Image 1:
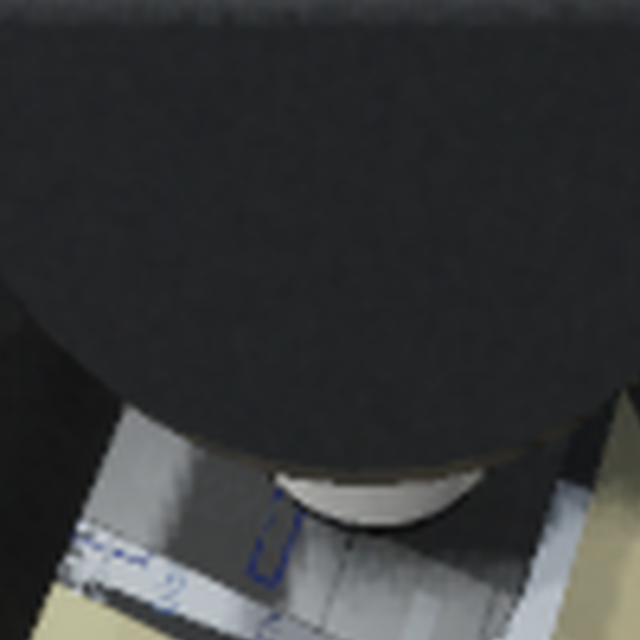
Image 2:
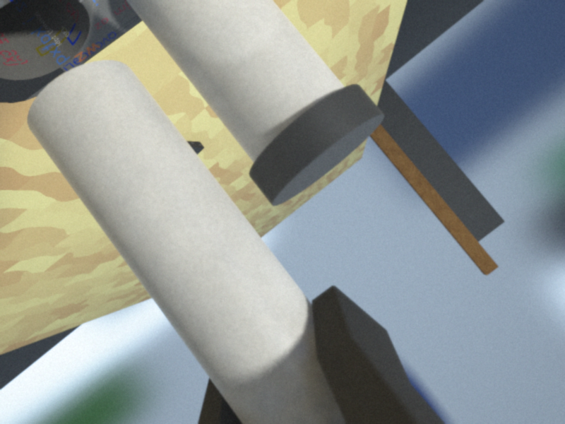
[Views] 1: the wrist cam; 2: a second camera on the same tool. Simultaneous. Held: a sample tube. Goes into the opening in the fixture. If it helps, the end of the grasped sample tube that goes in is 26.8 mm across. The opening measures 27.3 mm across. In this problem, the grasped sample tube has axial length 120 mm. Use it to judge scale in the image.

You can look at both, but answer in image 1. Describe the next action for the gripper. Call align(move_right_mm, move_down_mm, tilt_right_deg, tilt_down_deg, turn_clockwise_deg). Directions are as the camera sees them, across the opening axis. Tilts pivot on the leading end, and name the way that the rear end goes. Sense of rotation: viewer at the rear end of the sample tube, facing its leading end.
align(0.0, 0.0, 0, 0, 0)
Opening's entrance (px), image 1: [375, 381]
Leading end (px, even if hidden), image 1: [374, 359]
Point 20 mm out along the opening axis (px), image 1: [374, 357]
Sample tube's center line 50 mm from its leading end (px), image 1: [372, 274]
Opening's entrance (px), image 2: [37, 39]
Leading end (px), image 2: [81, 98]
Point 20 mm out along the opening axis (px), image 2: [84, 102]
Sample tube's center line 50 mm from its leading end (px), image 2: [208, 268]
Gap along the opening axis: 18.8 mm
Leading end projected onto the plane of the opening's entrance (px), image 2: [37, 39]
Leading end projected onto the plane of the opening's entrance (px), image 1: [375, 381]
